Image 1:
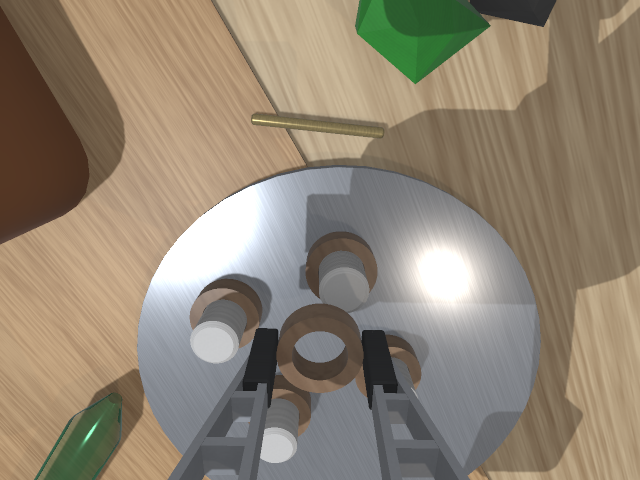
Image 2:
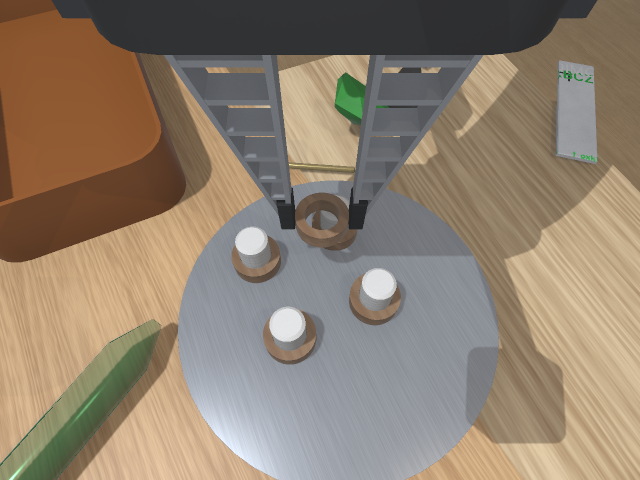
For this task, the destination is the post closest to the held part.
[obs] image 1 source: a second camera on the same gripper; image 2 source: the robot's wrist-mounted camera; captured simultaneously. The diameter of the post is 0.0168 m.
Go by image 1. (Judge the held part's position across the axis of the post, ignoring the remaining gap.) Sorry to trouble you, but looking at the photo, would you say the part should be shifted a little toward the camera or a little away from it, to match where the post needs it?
toward

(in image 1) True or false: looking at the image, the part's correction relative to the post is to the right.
True

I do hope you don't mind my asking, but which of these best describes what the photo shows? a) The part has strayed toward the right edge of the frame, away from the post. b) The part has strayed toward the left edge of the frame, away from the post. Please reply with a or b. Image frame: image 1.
b
